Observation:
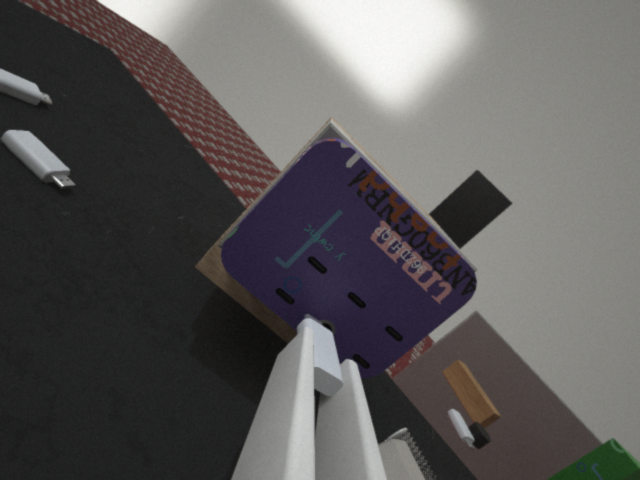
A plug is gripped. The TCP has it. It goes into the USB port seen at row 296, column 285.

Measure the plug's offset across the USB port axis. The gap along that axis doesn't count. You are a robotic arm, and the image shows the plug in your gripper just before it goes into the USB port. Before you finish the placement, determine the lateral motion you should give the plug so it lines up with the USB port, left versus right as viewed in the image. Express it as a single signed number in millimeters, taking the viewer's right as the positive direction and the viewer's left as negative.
-12.0 mm
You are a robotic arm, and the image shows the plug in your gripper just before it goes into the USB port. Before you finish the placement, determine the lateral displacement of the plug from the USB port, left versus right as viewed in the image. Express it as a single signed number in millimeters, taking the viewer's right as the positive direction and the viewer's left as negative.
+12.0 mm
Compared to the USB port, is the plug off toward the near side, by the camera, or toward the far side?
Toward the far side, 6.5 mm.
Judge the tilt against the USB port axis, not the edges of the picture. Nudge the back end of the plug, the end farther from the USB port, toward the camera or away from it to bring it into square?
Toward the camera
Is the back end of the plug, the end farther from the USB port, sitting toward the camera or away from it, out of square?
Away from it
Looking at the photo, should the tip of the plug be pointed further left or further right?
It should be pointed further right.
